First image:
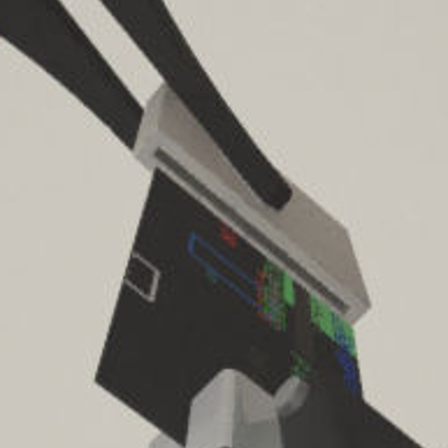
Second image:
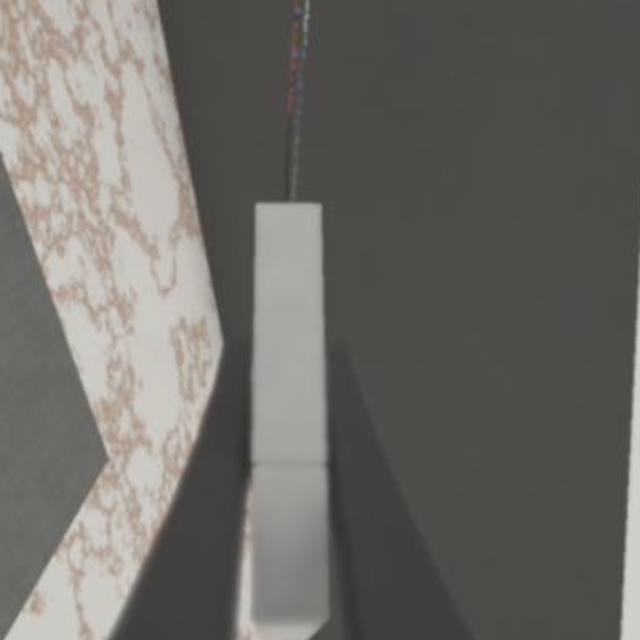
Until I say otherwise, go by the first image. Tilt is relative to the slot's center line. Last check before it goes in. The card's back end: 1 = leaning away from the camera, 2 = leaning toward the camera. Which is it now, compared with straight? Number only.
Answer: 1

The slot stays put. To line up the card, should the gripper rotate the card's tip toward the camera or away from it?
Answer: Rotate the tip 2° away from the camera.

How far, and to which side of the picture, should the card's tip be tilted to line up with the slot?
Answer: 2° to the left

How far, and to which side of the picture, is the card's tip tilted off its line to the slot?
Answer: 2° to the right
